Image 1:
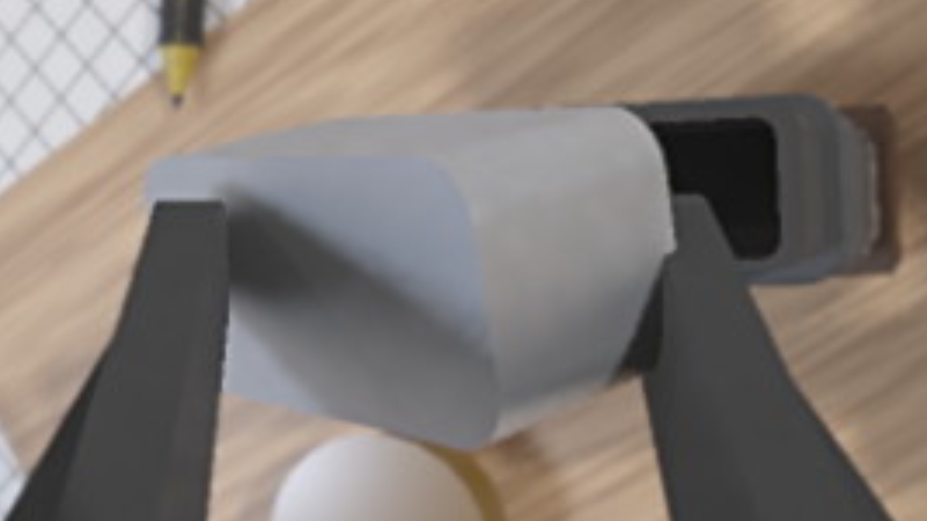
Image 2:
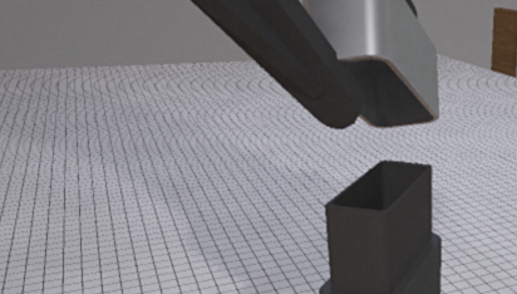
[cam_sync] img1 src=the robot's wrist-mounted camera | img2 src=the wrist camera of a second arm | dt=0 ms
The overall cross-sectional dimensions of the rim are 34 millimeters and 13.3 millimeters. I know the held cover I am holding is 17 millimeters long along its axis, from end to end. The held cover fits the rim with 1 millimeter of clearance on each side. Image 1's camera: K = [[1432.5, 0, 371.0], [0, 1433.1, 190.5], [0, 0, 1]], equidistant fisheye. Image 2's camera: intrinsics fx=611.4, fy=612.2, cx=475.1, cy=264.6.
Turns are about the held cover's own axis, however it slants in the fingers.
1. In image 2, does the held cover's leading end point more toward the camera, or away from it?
toward
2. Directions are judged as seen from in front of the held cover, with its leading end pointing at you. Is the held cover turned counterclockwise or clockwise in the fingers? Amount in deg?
clockwise, 15 deg
